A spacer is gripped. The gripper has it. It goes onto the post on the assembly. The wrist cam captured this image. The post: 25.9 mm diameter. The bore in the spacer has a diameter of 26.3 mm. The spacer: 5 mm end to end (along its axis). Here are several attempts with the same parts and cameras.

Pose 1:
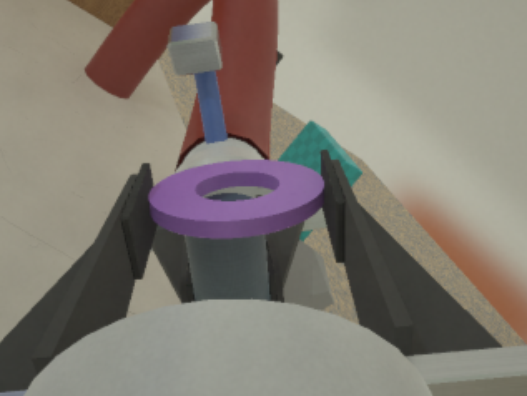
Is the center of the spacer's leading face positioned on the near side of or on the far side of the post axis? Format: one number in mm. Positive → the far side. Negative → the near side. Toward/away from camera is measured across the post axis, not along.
-1.3

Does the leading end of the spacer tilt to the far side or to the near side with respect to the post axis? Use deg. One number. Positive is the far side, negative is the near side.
-11

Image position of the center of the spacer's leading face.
(238, 200)

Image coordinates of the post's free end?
(223, 214)

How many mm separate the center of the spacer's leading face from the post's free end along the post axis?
5.2 mm

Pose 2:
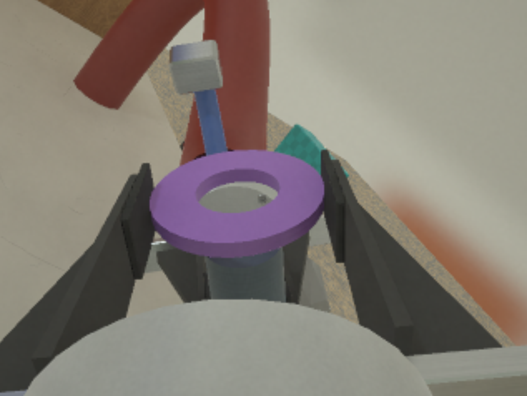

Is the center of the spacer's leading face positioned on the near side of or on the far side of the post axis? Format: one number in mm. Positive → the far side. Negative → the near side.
0.0

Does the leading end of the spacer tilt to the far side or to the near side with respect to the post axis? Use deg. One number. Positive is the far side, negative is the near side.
0

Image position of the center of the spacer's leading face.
(239, 203)

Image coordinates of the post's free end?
(243, 241)

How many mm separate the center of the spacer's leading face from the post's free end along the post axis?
15.1 mm

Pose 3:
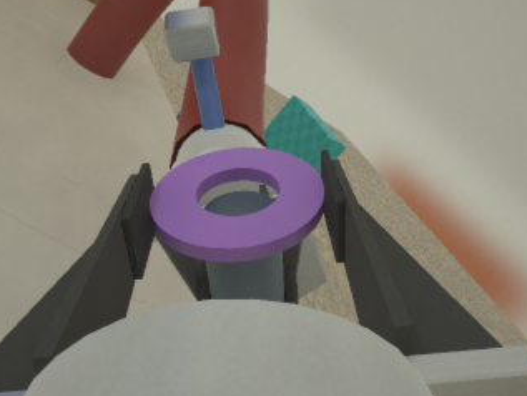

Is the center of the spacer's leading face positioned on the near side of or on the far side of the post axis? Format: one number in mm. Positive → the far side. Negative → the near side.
-0.2

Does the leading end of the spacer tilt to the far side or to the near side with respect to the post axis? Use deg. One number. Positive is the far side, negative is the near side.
0

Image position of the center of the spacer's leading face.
(239, 203)

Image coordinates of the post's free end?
(240, 213)

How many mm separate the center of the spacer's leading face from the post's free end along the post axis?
4.2 mm

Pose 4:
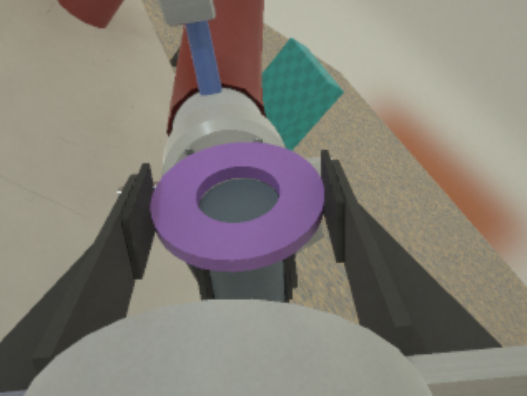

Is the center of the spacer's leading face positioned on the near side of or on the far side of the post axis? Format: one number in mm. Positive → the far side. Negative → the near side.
0.0

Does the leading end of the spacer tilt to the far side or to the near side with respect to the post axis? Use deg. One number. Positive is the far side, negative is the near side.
0

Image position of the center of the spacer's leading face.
(239, 204)

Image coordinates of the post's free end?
(239, 205)

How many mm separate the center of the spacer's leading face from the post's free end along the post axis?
0.3 mm

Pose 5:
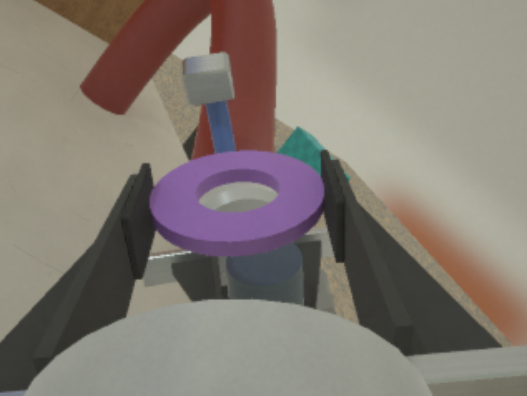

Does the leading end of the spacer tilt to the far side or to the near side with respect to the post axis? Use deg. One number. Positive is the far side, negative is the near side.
0

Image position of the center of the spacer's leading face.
(239, 202)

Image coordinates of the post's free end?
(264, 259)

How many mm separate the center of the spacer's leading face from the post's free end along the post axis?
23.1 mm
